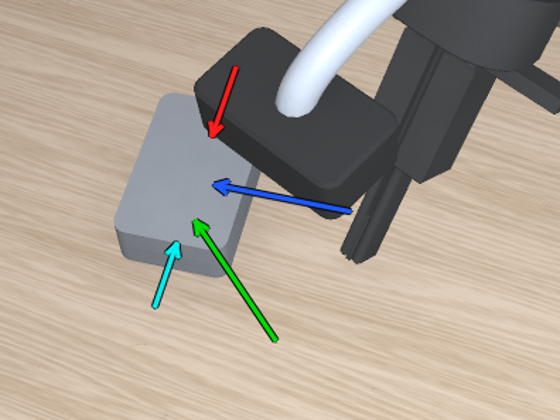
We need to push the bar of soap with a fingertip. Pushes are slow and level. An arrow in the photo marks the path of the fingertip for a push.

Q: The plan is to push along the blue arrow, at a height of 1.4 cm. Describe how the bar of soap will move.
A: It slides along with almost no turn.
